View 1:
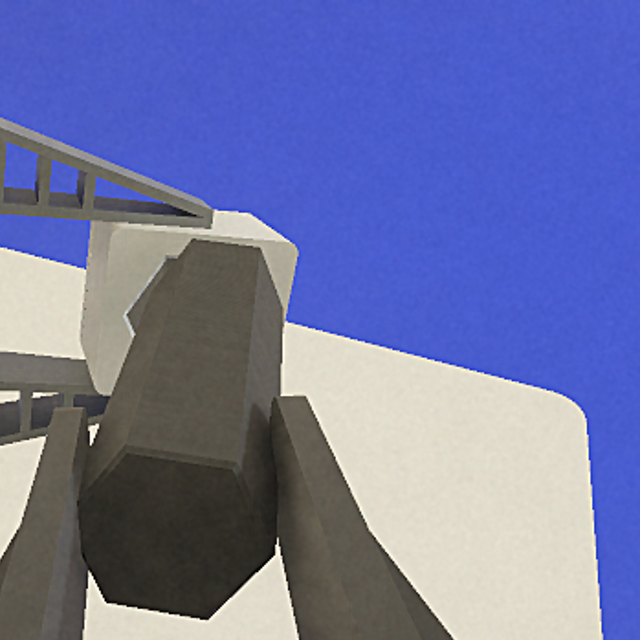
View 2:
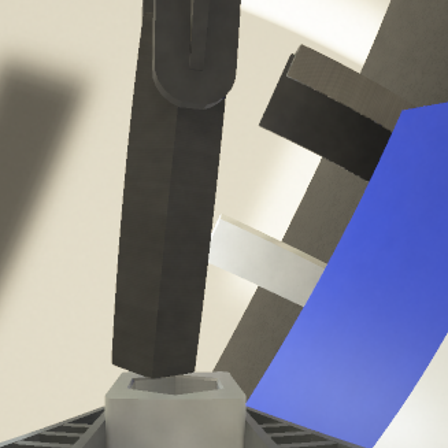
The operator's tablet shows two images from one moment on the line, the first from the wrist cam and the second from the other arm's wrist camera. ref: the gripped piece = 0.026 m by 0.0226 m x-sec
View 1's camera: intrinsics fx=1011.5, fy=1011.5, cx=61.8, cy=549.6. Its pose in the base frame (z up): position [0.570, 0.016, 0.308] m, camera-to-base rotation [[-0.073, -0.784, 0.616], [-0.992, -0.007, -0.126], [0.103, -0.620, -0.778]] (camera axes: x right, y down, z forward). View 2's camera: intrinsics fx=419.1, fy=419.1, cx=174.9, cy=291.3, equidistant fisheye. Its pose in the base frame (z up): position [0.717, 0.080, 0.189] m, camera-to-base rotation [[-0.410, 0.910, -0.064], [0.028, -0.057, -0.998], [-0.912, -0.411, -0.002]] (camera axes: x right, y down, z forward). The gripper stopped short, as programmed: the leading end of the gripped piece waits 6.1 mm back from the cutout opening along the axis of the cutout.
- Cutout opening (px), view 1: x=193, y=320
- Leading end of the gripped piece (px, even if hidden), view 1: x=217, y=299
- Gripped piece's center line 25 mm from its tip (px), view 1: x=208, y=343
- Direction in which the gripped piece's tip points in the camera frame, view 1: [0.19, -0.52, 0.83]
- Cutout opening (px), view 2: x=175, y=383
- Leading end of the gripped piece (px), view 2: x=154, y=360
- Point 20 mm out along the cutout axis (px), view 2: x=175, y=311
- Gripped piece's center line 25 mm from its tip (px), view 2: x=162, y=273
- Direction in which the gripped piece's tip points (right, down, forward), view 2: [-0.10, 0.97, 0.24]
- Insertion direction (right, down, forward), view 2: [0.00, 1.00, -0.02]
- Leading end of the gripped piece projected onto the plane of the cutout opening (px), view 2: x=154, y=381
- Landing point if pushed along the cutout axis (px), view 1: x=210, y=292
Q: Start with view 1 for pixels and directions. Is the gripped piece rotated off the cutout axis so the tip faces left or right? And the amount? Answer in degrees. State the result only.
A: Right, 15 degrees
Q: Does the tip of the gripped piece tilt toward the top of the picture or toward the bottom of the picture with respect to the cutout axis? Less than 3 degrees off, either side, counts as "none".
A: Up
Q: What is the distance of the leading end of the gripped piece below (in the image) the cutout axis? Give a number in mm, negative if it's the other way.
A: -6
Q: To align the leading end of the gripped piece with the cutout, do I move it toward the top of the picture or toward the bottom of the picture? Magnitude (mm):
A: Down, 6 mm
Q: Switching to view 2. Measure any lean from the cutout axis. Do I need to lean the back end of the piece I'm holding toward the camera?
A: No.
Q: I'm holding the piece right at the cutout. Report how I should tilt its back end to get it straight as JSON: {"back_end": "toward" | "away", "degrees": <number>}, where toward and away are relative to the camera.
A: {"back_end": "away", "degrees": 15}
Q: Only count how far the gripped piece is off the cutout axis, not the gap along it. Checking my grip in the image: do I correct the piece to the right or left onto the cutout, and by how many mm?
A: Right, 6 mm
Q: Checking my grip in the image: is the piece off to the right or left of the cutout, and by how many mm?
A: Left, 6 mm
